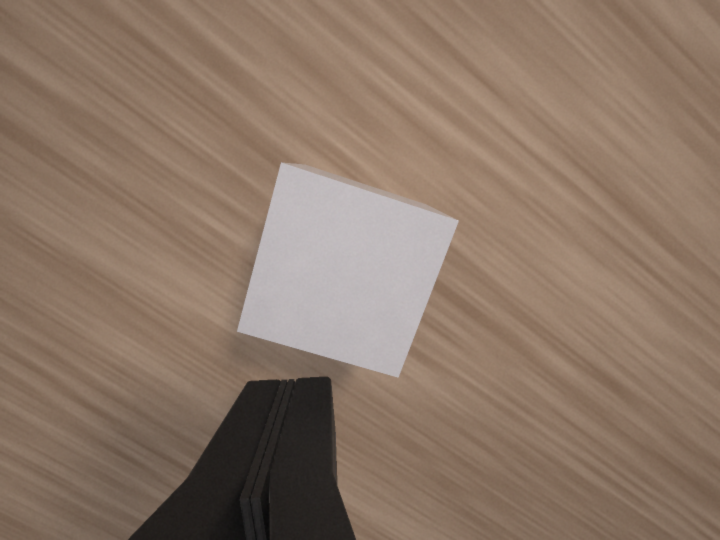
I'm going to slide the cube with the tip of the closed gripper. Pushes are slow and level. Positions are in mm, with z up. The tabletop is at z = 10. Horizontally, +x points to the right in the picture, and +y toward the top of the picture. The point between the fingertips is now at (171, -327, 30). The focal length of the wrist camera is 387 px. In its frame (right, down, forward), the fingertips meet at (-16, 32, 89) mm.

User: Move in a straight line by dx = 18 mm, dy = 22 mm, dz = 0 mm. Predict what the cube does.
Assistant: It slides, and turns counterclockwise by about 20° (seen from above).

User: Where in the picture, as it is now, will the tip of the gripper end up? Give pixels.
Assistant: (371, 317)
